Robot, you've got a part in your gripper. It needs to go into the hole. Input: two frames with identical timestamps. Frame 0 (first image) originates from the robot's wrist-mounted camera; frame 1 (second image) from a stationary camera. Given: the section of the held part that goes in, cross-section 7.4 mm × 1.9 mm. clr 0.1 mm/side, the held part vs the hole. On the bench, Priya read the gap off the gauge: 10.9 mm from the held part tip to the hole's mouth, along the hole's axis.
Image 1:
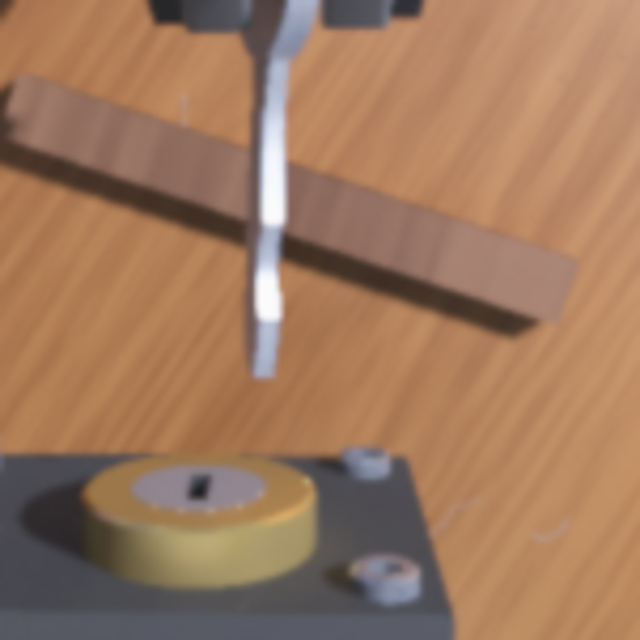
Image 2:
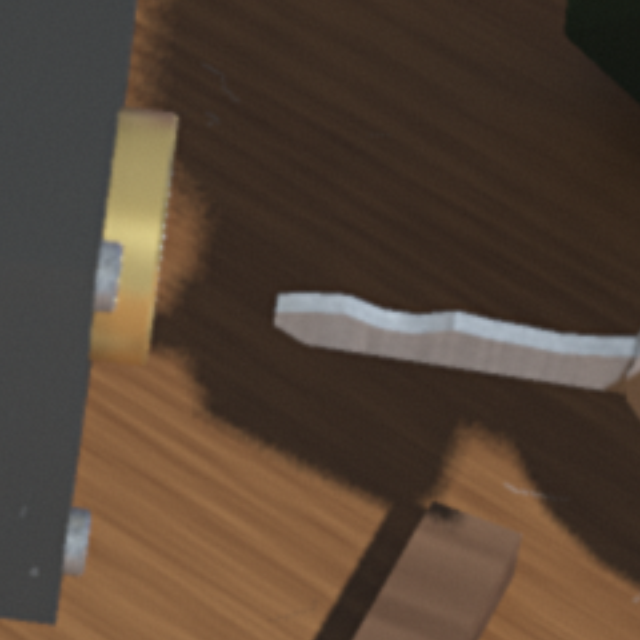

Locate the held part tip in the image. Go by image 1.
(260, 374)
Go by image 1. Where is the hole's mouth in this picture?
(199, 486)
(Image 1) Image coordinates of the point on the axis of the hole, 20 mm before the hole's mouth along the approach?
(197, 285)
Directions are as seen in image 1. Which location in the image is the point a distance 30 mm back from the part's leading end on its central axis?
(270, 77)
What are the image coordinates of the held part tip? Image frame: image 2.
(276, 309)
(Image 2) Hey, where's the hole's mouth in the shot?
(162, 240)
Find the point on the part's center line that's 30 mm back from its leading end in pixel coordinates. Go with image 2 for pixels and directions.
(610, 361)
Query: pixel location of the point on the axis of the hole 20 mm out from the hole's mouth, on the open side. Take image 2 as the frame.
(382, 268)
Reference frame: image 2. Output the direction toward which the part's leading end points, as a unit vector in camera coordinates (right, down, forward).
[-0.98, -0.15, 0.09]
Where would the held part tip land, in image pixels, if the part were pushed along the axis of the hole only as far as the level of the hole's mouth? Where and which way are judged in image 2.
(155, 294)
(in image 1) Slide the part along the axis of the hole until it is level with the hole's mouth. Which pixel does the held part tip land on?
(260, 484)
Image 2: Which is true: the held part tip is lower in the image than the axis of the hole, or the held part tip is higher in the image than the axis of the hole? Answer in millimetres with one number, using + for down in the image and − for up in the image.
5
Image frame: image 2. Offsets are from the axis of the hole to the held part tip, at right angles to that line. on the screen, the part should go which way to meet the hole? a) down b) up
b
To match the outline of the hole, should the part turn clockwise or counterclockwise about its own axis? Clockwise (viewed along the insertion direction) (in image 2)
Clockwise
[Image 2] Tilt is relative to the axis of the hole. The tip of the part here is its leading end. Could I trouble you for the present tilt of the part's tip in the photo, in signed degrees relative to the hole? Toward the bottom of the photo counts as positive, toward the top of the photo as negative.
-2°
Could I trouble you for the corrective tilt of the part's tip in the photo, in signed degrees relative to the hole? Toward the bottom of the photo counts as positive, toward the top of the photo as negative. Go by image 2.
+2°
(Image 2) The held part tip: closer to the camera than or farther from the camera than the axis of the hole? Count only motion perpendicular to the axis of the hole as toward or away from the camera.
Closer
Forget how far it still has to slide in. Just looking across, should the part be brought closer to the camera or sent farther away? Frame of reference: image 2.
farther away
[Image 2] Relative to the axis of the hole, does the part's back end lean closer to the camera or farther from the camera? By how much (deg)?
Closer, 2°
